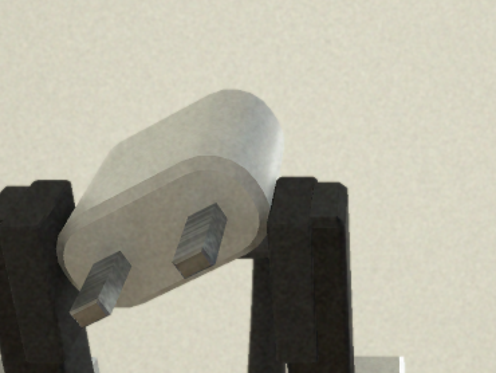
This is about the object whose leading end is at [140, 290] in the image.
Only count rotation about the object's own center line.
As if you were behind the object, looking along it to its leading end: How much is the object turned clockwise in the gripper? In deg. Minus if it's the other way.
27
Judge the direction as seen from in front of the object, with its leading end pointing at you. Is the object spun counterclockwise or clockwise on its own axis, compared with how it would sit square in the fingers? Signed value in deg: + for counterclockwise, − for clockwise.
27
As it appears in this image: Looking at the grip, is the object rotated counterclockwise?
yes
